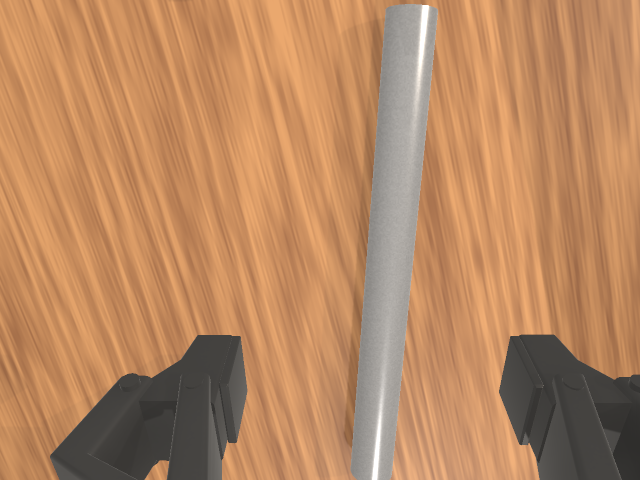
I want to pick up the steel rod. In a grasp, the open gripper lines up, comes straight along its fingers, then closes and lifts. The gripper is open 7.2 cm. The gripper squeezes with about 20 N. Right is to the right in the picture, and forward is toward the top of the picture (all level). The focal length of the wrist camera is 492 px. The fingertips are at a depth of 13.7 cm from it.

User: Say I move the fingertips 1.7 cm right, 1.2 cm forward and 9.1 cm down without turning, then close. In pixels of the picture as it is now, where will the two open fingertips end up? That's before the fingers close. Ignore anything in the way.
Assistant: (317, 243) and (477, 242)

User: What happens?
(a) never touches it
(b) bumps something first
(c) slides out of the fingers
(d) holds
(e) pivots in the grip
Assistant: d

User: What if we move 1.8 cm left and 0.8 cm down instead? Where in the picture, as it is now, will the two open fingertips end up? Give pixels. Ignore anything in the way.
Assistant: (190, 350) and (433, 350)

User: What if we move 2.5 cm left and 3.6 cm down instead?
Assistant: (193, 313) and (397, 313)
